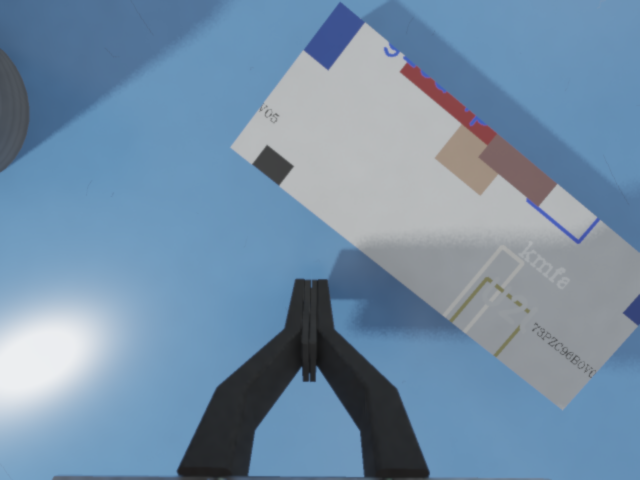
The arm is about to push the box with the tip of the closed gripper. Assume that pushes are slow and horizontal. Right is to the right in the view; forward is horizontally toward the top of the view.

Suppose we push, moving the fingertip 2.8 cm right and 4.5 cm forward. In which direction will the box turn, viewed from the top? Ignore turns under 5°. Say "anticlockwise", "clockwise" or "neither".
clockwise

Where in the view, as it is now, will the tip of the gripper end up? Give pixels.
(379, 190)

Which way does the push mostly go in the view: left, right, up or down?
up

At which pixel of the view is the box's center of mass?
(446, 216)
